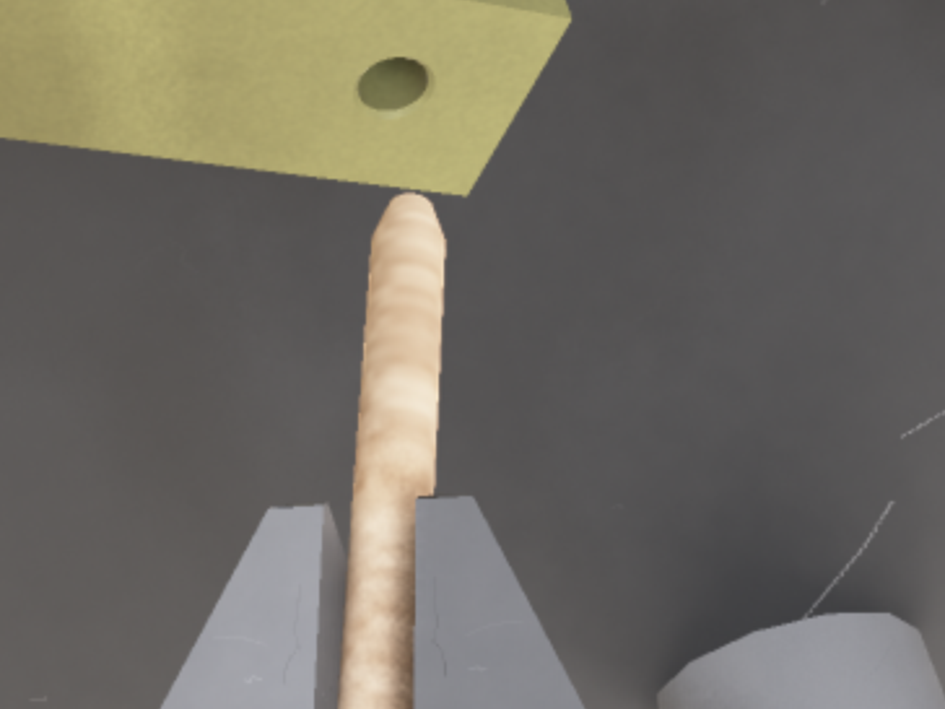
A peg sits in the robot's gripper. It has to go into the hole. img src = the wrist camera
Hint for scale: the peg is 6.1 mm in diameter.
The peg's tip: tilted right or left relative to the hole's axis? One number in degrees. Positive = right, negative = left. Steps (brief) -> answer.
Tip at (410, 208)
30 mm back along its center line: (391, 521)
If it were straight, that would be at (488, 511)
The difference has a component of 95.9 px left
At about 13.36 px/mm, that's 95.9 / 13.36 = 7.2 mm
Its rear end leans asin(7.2 / 30) = 14° that way, so its tip points right
Answer: 14
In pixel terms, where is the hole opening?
(394, 88)
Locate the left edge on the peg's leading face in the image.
(389, 209)
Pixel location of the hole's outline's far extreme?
(400, 113)
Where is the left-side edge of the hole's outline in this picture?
(359, 98)
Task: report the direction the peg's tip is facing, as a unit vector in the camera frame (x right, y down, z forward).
[0.06, -0.87, 0.49]
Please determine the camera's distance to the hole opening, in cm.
14.6 cm
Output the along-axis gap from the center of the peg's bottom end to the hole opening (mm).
13.6 mm
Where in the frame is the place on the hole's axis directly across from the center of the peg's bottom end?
(424, 205)
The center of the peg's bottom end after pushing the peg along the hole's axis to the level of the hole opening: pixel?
(380, 91)
